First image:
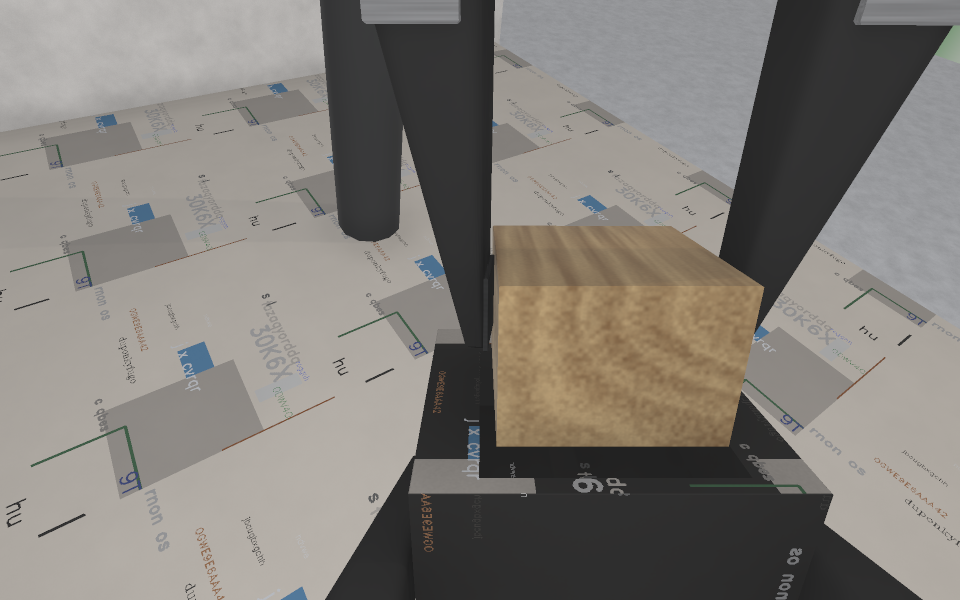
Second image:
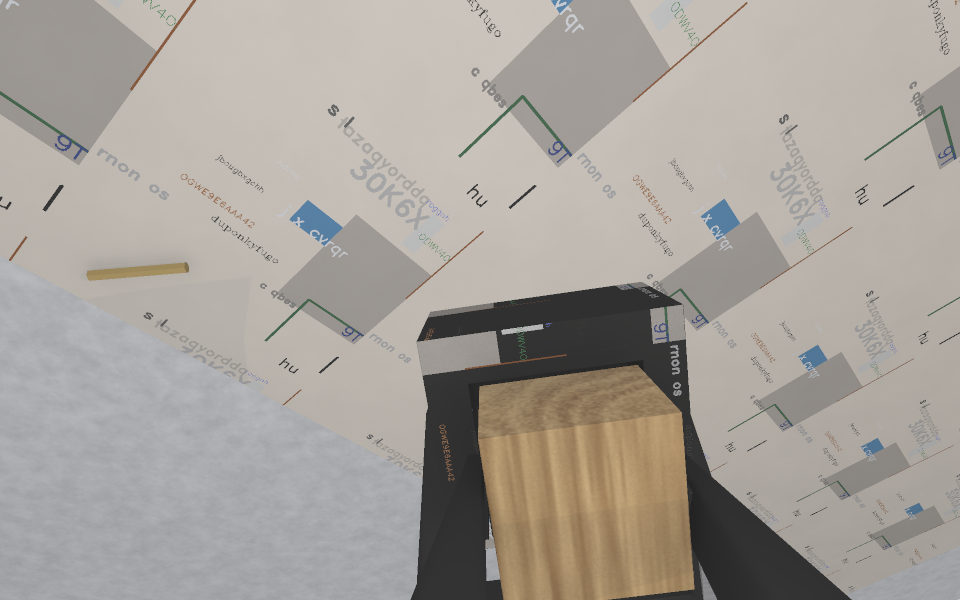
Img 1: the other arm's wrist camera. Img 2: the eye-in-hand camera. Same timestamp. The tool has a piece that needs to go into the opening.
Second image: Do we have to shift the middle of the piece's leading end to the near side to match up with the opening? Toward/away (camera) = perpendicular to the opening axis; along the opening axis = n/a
no

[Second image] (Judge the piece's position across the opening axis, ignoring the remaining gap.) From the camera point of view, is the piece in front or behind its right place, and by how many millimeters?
In front, 2.9 mm

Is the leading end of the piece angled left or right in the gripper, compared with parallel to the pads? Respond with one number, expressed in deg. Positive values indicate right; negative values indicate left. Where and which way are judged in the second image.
1

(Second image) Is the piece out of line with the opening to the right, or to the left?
right

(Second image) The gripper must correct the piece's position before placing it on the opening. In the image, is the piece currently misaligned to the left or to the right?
To the right

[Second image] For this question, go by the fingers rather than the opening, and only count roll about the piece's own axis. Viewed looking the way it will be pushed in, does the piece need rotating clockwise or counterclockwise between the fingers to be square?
clockwise

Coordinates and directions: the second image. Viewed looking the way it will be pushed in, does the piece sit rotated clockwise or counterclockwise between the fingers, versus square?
counterclockwise

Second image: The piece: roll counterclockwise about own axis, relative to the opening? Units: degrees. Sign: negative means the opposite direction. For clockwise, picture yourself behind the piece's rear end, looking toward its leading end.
0

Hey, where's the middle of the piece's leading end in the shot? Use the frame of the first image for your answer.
(589, 386)

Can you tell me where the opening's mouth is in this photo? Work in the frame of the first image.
(588, 401)

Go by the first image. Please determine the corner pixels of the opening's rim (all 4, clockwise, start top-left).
(479, 350), (661, 350), (752, 477), (479, 477)

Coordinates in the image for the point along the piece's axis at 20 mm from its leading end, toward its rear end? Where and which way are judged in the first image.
(595, 319)

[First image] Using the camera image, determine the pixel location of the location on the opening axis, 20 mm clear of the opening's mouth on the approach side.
(595, 334)

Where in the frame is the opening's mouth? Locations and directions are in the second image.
(564, 452)

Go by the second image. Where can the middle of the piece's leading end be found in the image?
(566, 447)

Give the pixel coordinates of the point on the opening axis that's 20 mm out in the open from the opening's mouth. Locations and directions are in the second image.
(574, 484)

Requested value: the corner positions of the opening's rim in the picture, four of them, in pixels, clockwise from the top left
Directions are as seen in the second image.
(467, 383), (643, 359), (656, 516), (492, 536)

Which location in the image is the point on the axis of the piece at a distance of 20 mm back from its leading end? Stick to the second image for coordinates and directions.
(577, 479)

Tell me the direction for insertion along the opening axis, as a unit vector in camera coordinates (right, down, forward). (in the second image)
[0.01, -0.21, 0.98]

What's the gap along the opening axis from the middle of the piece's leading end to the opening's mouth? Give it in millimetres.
2.8 mm

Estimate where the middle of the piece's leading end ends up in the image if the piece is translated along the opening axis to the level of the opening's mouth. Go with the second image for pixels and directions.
(565, 443)

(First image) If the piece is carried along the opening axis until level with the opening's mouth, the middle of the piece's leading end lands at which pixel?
(588, 395)
